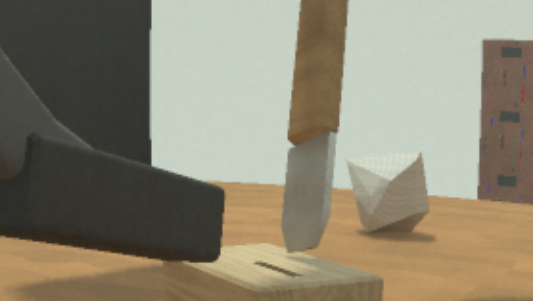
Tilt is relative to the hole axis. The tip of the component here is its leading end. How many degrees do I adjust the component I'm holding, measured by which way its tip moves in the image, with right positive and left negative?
4°
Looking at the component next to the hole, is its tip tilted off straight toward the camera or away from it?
Its tip is tilted off toward the camera.
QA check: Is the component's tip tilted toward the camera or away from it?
The tip is tilted 20° toward the camera.
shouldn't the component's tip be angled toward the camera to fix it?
no
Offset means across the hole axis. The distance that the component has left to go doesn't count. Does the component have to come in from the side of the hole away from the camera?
Yes
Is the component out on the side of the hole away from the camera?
Yes
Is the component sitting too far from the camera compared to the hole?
Yes
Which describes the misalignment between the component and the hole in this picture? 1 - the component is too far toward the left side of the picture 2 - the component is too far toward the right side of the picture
2
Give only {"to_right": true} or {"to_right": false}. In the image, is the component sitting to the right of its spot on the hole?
{"to_right": true}
